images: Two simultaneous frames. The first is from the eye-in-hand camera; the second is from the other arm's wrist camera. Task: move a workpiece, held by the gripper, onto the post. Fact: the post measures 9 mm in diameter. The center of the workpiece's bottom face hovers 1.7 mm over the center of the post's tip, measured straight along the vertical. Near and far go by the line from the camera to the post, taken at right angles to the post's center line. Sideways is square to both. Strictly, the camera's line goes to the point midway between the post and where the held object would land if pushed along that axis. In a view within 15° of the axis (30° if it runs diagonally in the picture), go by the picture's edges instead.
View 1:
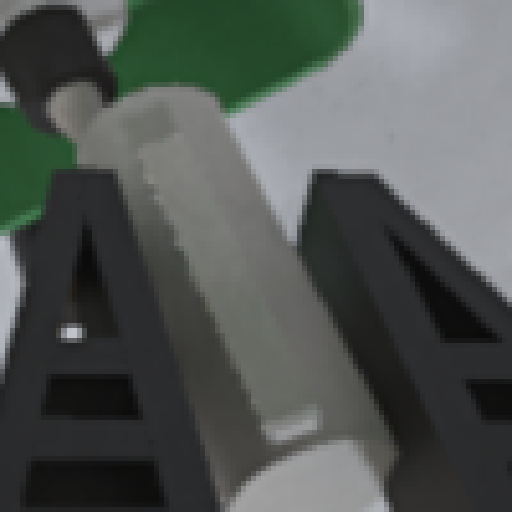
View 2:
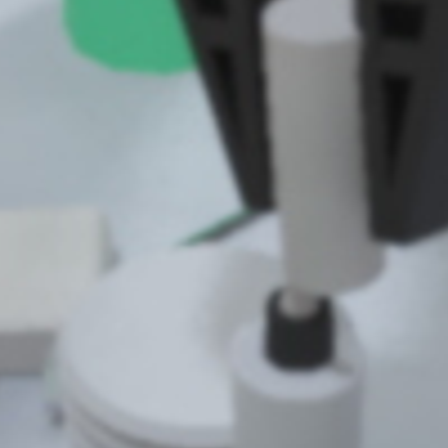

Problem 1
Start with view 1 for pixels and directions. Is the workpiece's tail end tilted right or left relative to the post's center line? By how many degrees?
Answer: Left, 4 degrees
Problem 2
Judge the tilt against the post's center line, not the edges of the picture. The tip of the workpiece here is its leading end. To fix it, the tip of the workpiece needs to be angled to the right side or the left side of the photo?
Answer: It needs to be angled to the left side.
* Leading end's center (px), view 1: [148, 135]
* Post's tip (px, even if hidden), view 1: [97, 144]
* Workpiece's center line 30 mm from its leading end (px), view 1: [304, 466]
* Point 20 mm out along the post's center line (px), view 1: [208, 344]
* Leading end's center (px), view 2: [334, 265]
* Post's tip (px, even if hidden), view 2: [300, 272]
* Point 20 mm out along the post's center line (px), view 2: [303, 126]
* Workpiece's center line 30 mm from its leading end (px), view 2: [324, 29]
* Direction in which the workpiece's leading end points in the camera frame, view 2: [0.15, 0.77, 0.62]
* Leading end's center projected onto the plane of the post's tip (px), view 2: [333, 276]
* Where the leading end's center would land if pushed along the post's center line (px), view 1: [139, 120]
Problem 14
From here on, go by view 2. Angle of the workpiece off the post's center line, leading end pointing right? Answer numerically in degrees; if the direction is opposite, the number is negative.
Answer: 4
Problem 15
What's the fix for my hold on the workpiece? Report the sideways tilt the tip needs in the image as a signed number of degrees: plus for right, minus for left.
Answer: -4°
